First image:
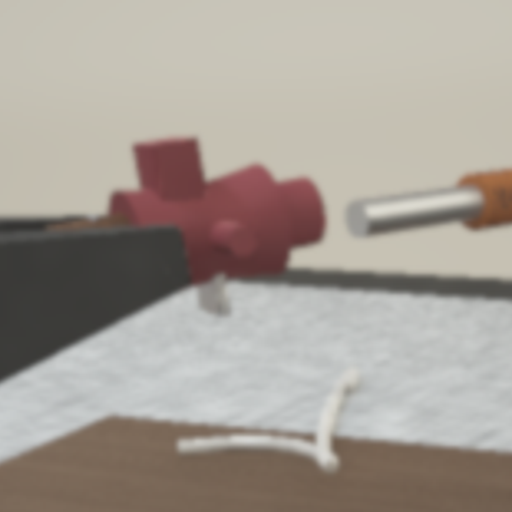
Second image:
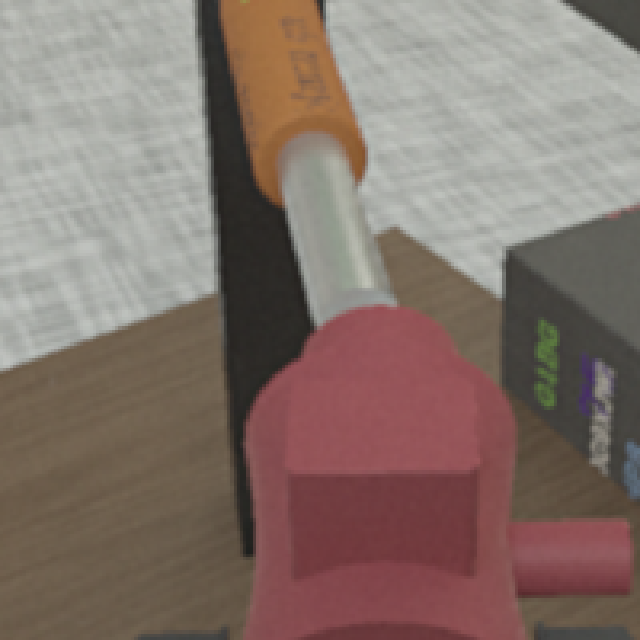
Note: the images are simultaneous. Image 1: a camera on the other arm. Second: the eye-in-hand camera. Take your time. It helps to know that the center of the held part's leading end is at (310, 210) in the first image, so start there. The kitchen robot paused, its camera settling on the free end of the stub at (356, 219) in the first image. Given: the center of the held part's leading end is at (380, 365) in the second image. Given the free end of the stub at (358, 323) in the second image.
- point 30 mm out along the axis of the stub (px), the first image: (254, 234)
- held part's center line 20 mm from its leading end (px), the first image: (234, 226)
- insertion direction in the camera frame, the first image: [0.79, -0.20, 0.58]
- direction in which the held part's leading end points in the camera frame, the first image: [0.87, -0.25, 0.43]
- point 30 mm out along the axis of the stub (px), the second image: (407, 493)
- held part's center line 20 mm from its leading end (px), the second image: (382, 503)
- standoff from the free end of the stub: 14 mm
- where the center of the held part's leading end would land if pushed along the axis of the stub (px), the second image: (359, 294)
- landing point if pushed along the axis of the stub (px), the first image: (356, 204)

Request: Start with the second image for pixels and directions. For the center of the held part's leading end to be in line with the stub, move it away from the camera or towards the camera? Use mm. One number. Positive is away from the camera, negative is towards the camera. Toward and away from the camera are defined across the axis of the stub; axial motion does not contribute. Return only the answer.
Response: +4

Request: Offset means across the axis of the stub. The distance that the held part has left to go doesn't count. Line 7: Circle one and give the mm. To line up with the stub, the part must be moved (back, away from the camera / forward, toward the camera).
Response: Back, away from the camera, 4 mm

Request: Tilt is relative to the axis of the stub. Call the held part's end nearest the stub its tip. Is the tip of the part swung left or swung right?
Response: It's swung right.

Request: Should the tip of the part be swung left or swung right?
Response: It should be swung left.

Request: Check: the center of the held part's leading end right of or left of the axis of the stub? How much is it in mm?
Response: 1 mm right

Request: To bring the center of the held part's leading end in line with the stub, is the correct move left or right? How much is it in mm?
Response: 1 mm left

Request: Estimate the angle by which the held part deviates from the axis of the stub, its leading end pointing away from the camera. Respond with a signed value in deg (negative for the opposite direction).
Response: -2.8

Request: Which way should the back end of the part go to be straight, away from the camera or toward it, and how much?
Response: Toward the camera, 2.8 degrees.

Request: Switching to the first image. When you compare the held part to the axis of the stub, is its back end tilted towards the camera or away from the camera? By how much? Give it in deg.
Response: 9.8° away
